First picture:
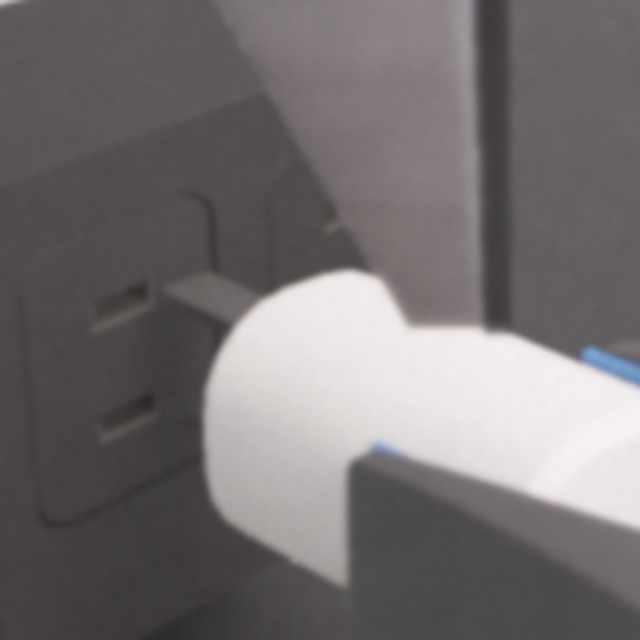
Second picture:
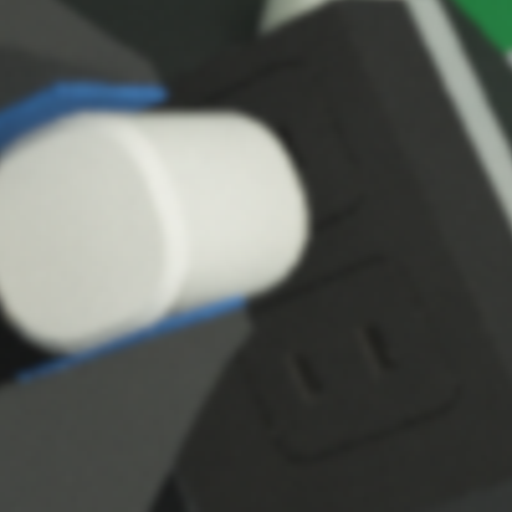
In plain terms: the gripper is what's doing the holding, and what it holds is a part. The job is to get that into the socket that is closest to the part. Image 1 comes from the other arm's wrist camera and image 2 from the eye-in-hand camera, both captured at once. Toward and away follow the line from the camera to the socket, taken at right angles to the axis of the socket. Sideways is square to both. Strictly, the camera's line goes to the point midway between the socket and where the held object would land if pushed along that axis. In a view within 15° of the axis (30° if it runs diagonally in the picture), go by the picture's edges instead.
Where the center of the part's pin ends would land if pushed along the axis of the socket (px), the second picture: (270, 199)
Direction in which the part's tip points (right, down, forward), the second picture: [0.37, 0.00, 0.93]
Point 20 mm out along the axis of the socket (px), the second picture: (199, 186)
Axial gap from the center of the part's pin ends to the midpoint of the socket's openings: 2 mm
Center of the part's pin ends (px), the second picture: (265, 202)
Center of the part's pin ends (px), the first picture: (184, 342)
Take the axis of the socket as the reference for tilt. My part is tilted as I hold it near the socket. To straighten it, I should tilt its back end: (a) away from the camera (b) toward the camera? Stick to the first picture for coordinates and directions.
a
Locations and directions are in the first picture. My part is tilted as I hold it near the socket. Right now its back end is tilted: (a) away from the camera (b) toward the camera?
b
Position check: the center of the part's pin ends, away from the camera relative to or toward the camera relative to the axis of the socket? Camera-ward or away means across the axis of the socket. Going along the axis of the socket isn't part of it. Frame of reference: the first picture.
Away
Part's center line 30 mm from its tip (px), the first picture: (380, 438)
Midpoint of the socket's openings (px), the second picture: (251, 168)
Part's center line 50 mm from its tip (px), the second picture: (113, 227)
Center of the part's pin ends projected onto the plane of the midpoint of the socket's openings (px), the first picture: (168, 335)
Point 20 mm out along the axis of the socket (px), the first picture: (264, 425)
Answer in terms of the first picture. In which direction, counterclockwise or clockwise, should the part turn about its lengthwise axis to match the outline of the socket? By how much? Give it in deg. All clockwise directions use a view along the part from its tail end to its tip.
Counterclockwise, 2 deg
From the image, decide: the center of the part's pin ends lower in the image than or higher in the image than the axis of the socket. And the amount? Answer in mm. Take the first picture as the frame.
Higher, 4 mm
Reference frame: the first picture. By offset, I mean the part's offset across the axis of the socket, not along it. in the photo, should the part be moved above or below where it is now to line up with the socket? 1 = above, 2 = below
2
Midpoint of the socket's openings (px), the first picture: (126, 360)
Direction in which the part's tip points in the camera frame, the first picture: [-0.72, -0.28, 0.63]
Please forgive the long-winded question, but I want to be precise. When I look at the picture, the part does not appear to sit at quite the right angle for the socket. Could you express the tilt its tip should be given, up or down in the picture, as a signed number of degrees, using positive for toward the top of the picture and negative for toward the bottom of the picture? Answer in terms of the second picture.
+5°
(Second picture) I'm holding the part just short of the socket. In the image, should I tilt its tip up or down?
Up
